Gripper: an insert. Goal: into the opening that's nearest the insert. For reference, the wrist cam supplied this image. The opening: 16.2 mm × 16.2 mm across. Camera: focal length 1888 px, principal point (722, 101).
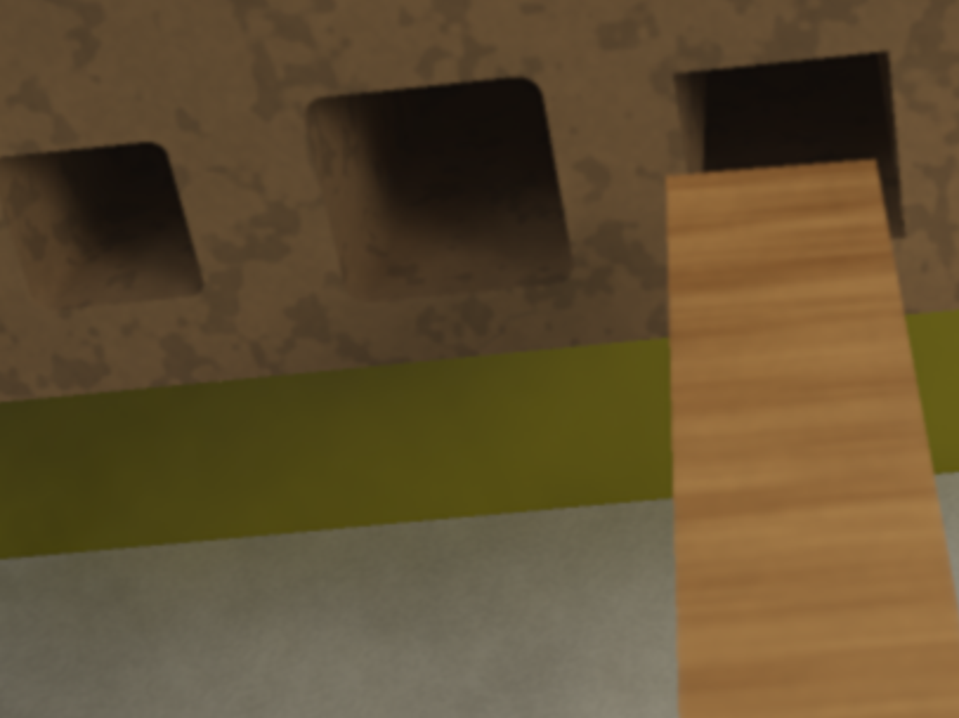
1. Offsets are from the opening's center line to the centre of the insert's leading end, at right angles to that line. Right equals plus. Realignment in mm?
1.4 mm
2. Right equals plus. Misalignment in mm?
-1.4 mm
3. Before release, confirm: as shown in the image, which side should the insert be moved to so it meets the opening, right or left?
Right
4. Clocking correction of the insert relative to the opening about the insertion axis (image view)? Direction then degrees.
CCW 3 deg
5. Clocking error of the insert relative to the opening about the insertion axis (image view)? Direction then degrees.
CW 3 deg
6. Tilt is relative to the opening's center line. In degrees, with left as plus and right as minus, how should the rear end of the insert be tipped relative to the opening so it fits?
+2°
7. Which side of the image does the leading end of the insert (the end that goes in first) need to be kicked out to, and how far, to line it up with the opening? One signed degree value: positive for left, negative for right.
-2°
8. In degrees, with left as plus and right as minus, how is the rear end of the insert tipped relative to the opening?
-2°
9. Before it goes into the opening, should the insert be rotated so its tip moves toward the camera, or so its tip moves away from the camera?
It should be rotated so its tip moves away from the camera.
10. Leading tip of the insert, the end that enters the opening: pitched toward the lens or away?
Toward the lens
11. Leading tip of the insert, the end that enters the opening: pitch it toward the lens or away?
Away
